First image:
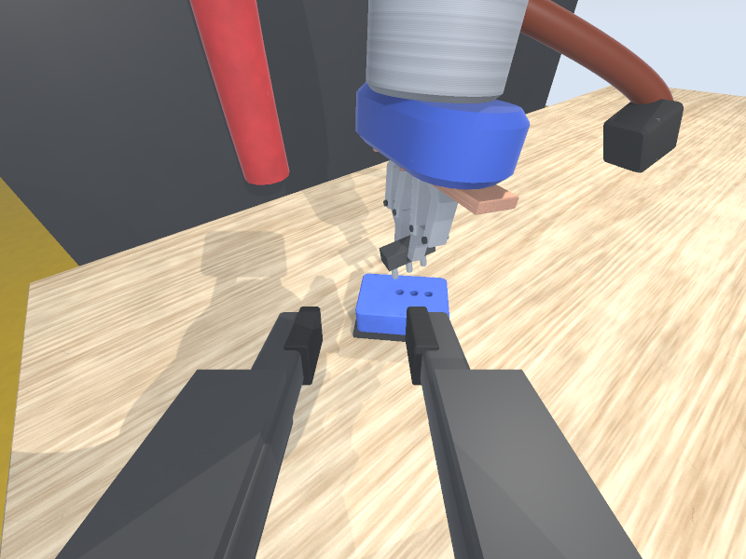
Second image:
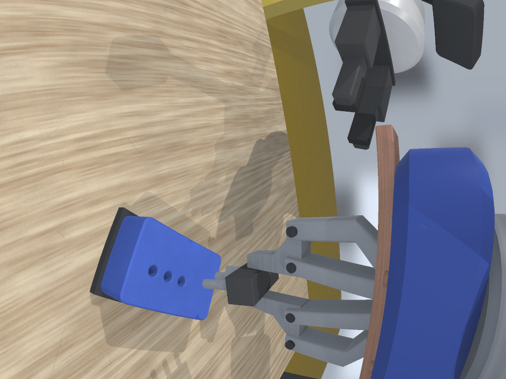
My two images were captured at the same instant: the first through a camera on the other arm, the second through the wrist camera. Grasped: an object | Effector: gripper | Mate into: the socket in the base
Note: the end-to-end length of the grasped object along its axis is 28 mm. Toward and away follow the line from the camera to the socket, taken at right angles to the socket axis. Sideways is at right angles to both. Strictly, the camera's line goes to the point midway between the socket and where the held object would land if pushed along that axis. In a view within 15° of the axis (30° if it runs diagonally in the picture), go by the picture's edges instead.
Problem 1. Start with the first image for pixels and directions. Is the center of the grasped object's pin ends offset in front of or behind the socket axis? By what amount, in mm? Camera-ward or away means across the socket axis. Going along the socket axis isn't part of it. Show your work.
The first image: leading end at (409, 270), socket at (413, 292)
The second image: leading end at (217, 276), socket at (168, 277)
Let g be the gap along the axis, d the offset away from the first image's camera, and s the offset to the right in the first image
s ≈ -4.7 mm
In the first image it looks 16.4 mm out along the axis: 0.71 g + 0.7 d + 0.01 s = 16.4
In the second image it looks -6.6 mm across the axis (down is positive): 1.0 d - 0.08 s = -6.6
Solving: g = 30.0 mm, d = -7.0 mm
Final answer: 7.0 mm in front

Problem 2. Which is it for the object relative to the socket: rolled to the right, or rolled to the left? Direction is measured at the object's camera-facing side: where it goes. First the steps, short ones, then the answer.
Across its leading end, its midline runs from (392, 277) to (425, 263)
Matched to the socket, that would run from (391, 270) to (428, 270)
So it's rolled about 30° to the right
Final answer: right

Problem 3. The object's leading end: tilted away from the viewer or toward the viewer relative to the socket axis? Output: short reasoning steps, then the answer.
Leading end at (409, 270)
20 mm back along its center line: (407, 251)
If it were straight, that would be at (410, 249)
The difference has a component of 1.9 px toward the viewer
At about 0.85 px/mm, that's 1.9 / 0.85 = 2.2 mm
Its rear end leans asin(2.2 / 20) = 6° that way, so its leading end points away from the viewer
Final answer: away

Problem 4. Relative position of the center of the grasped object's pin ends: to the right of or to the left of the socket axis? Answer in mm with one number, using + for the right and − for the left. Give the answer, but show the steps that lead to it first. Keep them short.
Leading end at (409, 270), socket at (413, 292)
Gap along the axis ≈ 30.1 mm
Pushed straight in, it lands at (407, 298)
Its miss has a component of 5.7 px to the left
Scale that way ≈ 1.21 px/mm
Offset = 5.7 / 1.21 = 4.7 mm
Final answer: -4.7
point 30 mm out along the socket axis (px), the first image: (416, 265)
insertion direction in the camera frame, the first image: [0.03, 0.74, 0.67]
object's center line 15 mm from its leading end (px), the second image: (243, 277)
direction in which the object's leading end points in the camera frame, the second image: [-0.93, 0.09, 0.37]
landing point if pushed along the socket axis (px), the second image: (177, 268)

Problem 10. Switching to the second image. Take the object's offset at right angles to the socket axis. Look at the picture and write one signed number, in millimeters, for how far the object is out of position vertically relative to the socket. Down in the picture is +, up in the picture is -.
-6.4 mm

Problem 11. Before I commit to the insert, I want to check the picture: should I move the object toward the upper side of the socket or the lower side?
Move it toward the lower side in the picture.
